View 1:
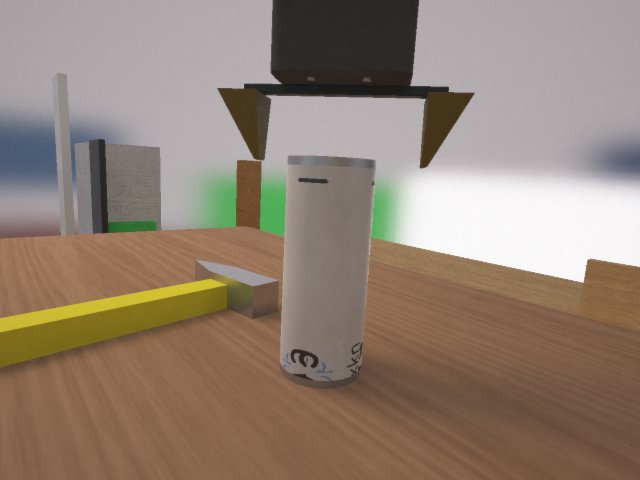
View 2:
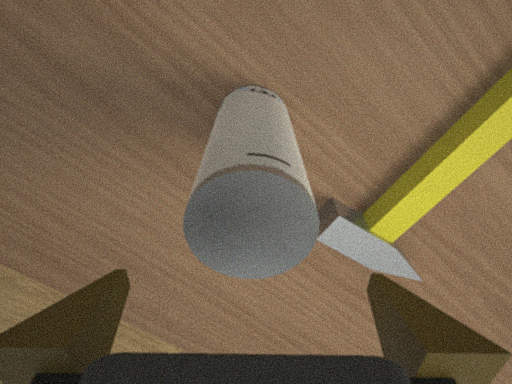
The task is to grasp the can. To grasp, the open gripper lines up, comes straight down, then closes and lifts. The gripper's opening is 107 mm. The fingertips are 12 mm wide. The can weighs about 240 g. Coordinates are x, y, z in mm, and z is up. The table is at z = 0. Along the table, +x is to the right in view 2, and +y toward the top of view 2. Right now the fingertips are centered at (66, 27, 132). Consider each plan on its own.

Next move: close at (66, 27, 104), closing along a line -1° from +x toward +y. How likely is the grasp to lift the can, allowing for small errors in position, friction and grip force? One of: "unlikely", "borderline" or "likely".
borderline

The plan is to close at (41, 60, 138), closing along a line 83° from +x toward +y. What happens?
The fingers miss it, and close on air.

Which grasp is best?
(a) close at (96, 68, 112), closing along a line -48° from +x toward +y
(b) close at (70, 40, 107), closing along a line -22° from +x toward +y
(b)

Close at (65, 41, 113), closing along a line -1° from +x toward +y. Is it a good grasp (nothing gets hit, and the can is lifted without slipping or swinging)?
Yes.

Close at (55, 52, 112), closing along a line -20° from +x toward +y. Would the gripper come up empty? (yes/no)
no

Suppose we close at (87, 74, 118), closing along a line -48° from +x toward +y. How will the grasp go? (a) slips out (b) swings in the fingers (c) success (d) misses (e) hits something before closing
a

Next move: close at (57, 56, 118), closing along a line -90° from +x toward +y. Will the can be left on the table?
No.

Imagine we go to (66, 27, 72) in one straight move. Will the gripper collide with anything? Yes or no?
Yes

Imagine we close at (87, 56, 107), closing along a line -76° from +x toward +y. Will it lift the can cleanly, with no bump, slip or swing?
Yes

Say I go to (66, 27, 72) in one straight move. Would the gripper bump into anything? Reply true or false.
true

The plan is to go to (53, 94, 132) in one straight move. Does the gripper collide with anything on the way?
No.
